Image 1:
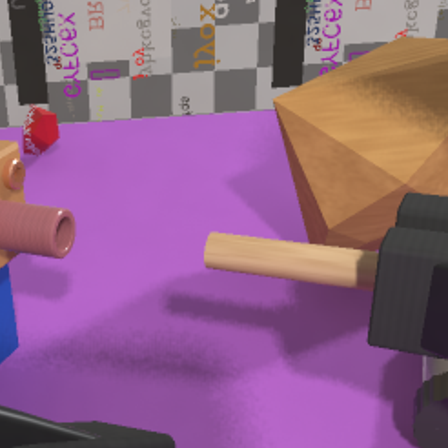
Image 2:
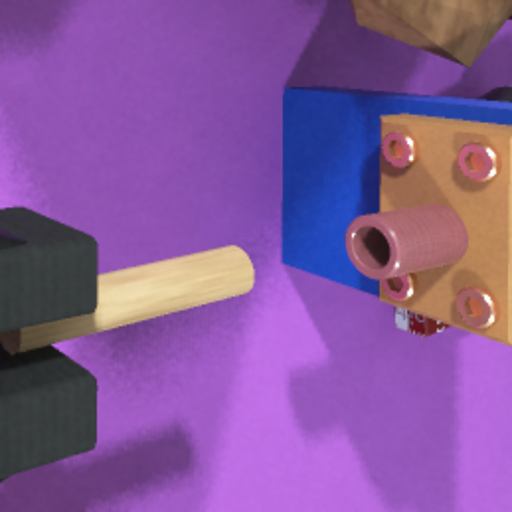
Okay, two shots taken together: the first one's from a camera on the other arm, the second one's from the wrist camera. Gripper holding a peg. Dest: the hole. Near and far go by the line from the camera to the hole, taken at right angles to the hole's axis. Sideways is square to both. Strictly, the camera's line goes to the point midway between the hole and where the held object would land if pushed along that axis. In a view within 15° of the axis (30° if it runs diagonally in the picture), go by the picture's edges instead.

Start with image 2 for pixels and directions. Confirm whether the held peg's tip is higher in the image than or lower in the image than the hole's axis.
Higher

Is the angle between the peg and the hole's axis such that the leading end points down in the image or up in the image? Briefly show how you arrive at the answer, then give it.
Leading end at (236,269)
20 mm back along its center line: (124,296)
If it were straight, that would be at (124,291)
The difference has a component of 4.7 px down in the image
At about 8.07 px/mm, that's 4.7 / 8.07 = 0.6 mm
Its rear end leans asin(0.6 / 20) = 2° that way, so its leading end points up in the image
So: Up

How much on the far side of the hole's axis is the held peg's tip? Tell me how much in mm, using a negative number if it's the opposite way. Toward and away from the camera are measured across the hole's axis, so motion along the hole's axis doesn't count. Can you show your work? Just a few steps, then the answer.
Image 2: leading end at (236,269), hole at (370,247)
Image 1: leading end at (209,250), hole at (64,234)
Let g be the gap along the axis, d the offset away from image 2's camera, and s the offset downward in image 2
s ≈ -0.7 mm
In image 2 it looks 18.2 mm out along the axis: 0.63 g + 0.78 d = 18.2
In image 1 it looks 27.2 mm out along the axis: 0.88 g + 0.36 d + 0.3 s = 27.2
Solving: g = 32.3 mm, d = -2.7 mm
So: -2.7
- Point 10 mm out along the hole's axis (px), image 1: (108,240)
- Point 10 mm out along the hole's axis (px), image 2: (329,255)
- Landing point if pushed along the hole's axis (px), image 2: (380,240)
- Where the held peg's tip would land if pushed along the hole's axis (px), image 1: (60,228)
